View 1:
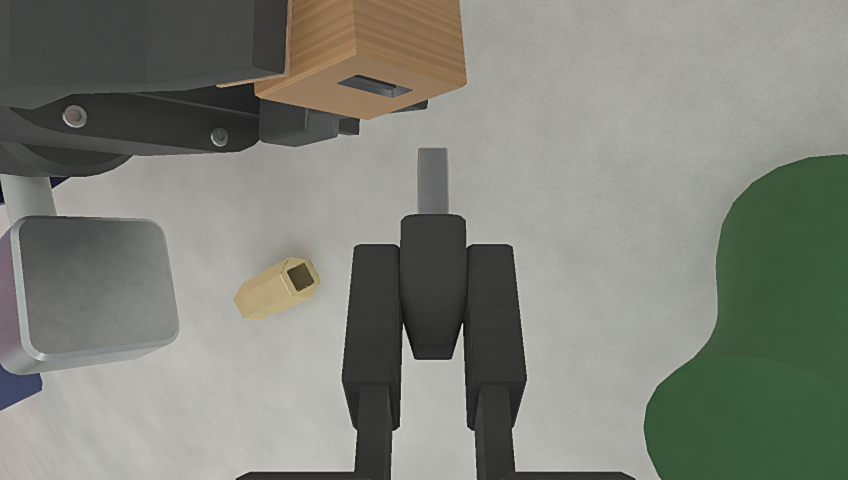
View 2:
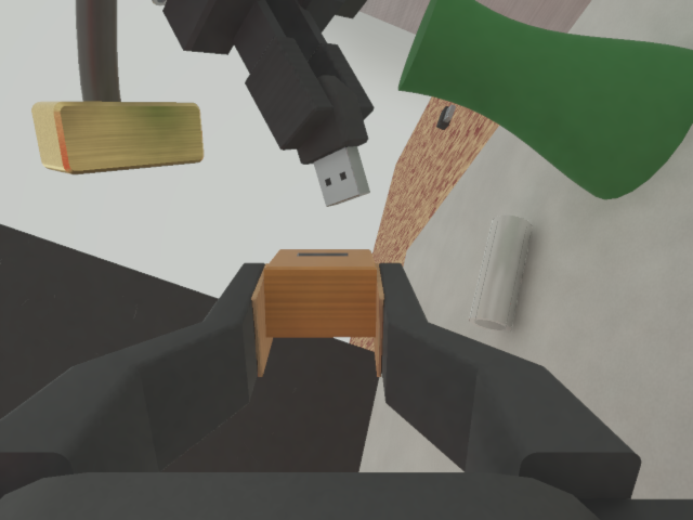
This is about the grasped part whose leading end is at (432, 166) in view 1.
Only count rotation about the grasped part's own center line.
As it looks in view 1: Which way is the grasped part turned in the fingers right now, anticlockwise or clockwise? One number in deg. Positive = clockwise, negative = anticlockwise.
0
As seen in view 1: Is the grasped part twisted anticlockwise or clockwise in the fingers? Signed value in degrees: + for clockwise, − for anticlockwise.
0
